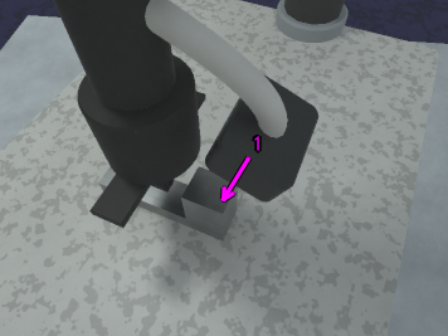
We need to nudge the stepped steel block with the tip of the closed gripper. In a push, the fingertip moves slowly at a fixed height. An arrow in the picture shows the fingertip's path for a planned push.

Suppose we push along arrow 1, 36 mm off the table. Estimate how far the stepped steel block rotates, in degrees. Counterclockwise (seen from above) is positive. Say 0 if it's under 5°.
-19
